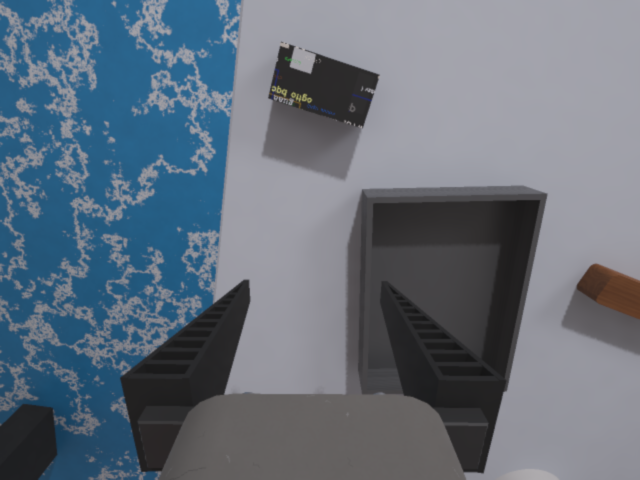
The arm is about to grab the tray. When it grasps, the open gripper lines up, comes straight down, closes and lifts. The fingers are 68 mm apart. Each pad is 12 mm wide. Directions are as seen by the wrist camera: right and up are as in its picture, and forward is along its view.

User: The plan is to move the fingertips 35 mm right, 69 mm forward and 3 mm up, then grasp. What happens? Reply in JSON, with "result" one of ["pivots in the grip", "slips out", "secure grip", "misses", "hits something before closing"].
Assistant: {"result": "secure grip"}
